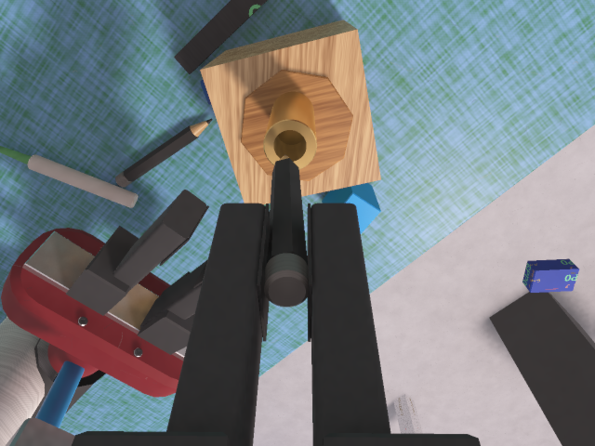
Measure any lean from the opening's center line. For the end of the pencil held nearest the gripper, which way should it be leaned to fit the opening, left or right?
left

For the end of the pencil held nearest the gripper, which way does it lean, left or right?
right

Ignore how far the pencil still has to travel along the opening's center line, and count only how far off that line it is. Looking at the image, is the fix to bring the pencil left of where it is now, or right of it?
The fix is to bring it right.

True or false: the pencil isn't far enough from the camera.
False

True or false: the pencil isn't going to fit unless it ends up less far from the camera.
True
